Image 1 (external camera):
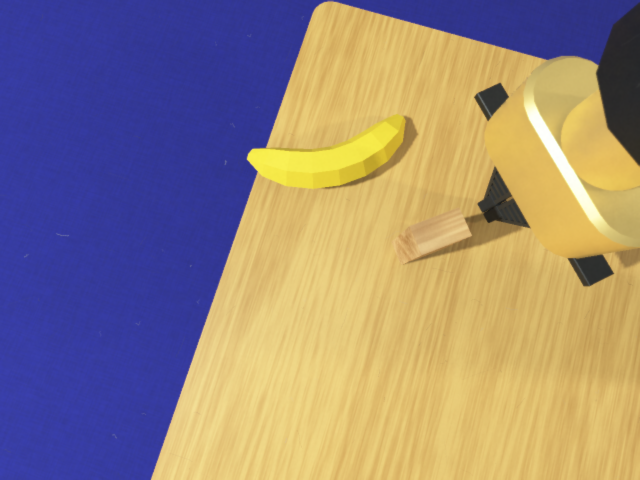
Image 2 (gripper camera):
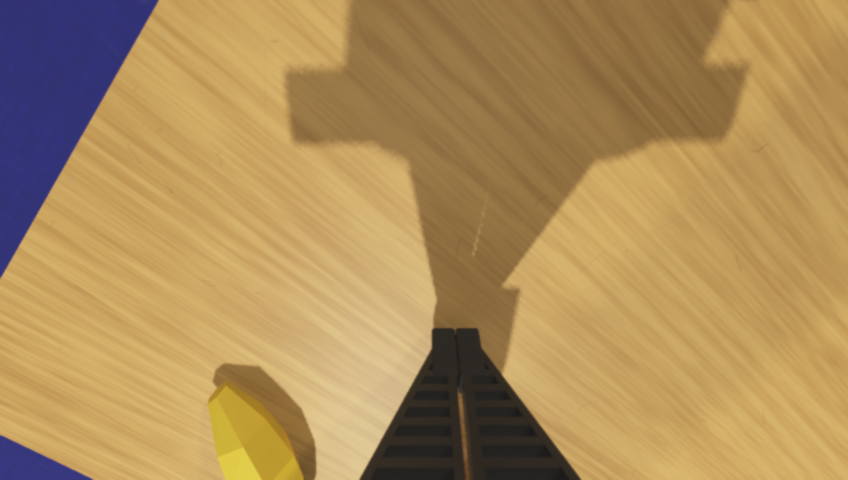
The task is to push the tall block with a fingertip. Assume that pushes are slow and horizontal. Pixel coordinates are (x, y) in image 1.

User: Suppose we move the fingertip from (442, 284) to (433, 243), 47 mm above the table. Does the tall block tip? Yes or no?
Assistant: Yes
